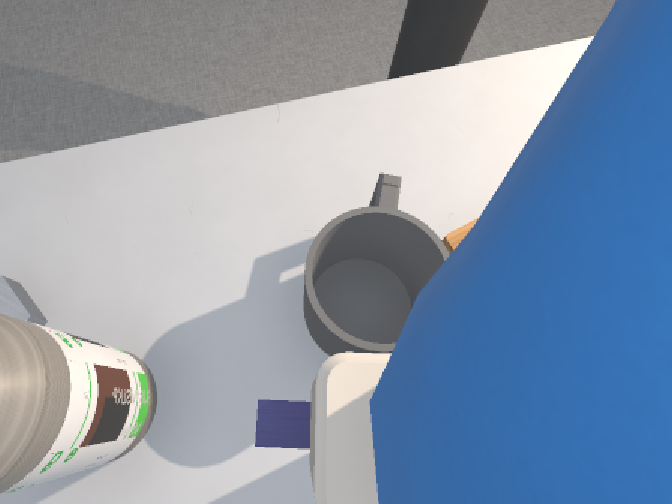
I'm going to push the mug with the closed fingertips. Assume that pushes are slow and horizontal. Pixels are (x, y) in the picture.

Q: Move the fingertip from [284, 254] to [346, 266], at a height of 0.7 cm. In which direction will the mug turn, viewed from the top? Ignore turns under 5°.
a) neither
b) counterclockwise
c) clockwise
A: c
